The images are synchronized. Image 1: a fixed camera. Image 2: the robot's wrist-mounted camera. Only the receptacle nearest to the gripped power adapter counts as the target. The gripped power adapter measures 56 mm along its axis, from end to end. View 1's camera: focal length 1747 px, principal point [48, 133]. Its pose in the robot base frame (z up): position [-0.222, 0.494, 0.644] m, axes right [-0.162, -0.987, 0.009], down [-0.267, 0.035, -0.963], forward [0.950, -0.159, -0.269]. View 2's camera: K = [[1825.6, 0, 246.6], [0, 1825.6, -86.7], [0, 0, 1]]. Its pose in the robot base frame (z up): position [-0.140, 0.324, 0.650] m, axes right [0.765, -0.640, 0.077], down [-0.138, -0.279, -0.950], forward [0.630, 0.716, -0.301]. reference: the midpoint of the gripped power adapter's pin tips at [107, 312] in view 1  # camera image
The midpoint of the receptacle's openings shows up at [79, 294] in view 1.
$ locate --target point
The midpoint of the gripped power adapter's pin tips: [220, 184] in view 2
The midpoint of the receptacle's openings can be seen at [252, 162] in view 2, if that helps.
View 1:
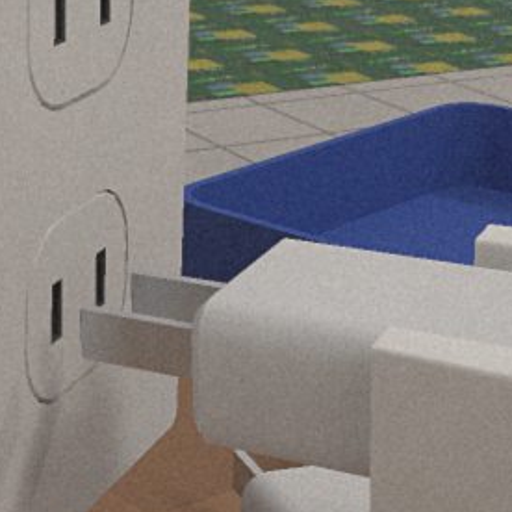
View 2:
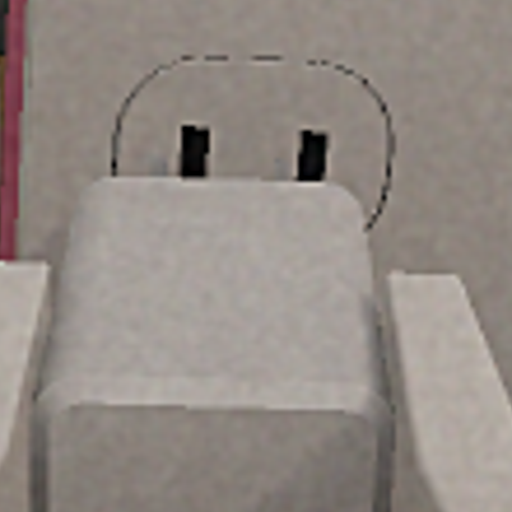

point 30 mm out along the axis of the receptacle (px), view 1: [309, 337]
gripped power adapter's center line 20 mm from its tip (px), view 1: [259, 339]
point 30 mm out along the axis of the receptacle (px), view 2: [278, 305]
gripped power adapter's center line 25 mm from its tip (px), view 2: [217, 296]
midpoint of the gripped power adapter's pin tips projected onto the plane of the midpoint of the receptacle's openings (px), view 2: [217, 160]
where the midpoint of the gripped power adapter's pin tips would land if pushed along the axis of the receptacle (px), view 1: [65, 304]
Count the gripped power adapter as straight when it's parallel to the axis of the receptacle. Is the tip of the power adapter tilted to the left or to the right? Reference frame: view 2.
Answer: The tip is tilted to the right.
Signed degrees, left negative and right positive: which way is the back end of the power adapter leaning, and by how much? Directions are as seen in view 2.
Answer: -4°
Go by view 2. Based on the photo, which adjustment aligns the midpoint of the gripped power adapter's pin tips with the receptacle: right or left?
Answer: right
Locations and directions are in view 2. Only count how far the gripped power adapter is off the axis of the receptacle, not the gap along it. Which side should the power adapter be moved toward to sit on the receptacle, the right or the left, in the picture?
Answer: right
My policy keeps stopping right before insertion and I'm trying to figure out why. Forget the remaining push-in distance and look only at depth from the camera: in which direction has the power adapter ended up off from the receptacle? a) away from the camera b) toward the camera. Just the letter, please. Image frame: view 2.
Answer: b
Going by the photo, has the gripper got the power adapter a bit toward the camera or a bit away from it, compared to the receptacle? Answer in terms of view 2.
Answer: A bit toward the camera, 0.9 mm.
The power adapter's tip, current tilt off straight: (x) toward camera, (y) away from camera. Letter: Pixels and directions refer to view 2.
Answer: y
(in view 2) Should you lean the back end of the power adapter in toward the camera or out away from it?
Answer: away
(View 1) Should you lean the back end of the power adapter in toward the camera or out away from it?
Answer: away
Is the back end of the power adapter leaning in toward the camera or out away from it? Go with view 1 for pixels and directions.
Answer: toward
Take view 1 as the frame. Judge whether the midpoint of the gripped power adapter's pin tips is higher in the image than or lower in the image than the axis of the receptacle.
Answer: lower
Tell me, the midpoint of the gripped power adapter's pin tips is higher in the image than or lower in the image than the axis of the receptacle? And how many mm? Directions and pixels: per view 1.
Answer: 1.4 mm lower
